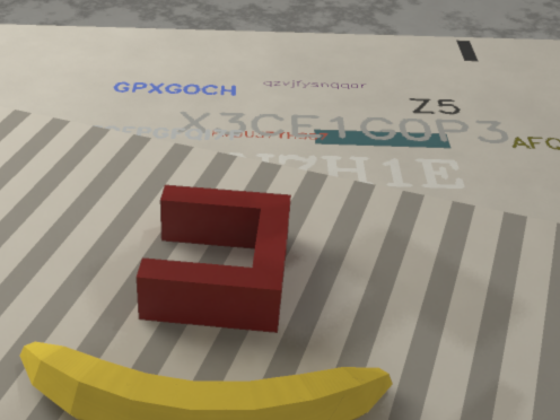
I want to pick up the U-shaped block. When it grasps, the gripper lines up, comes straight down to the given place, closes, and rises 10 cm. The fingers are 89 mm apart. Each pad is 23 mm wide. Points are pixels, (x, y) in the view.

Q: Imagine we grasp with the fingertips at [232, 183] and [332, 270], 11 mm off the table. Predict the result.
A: It slips out as the fingers close.
